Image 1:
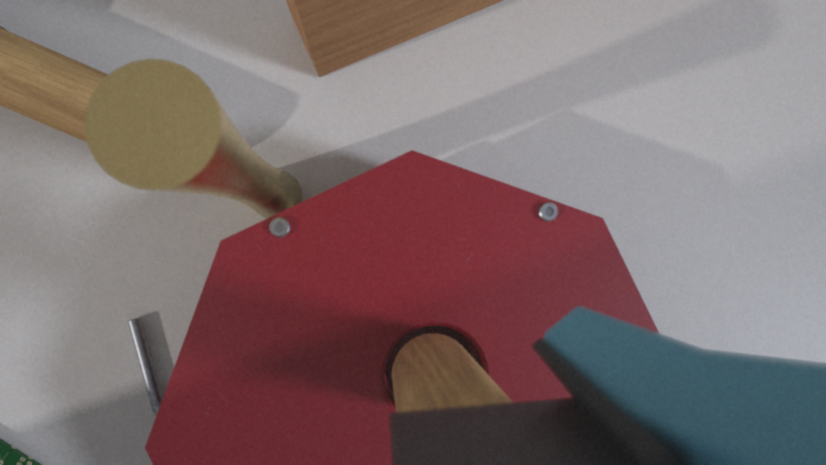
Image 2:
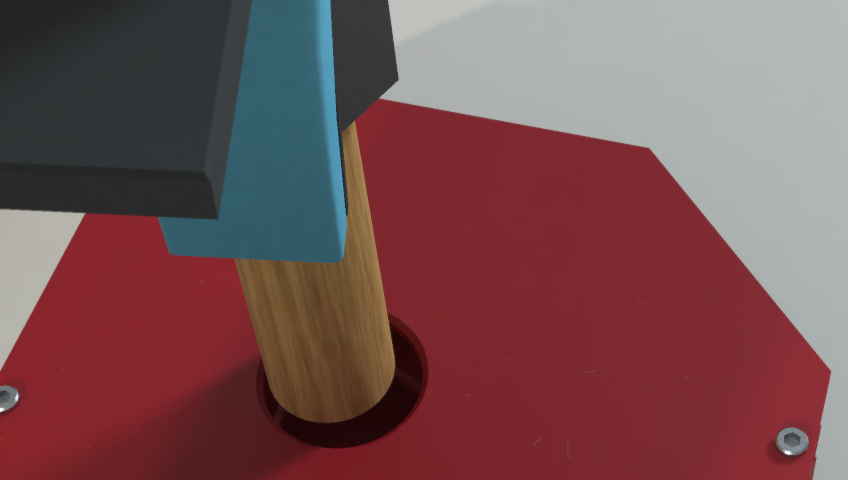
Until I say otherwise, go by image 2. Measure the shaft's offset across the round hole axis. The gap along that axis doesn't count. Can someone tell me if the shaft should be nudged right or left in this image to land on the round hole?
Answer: It should be nudged right.
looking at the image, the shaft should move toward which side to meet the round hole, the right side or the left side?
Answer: the right side
